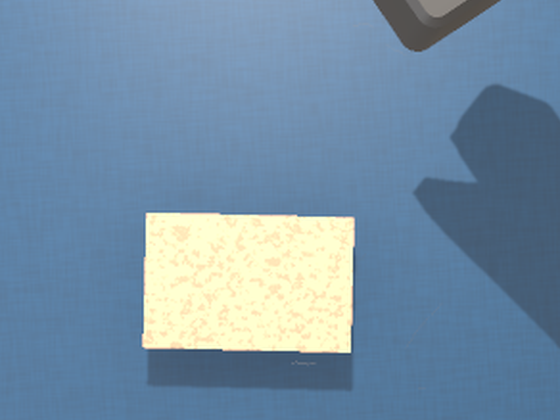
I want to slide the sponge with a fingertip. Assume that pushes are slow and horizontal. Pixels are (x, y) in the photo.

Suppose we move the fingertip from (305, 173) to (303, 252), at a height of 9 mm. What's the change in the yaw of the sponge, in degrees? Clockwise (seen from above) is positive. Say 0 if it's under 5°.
16
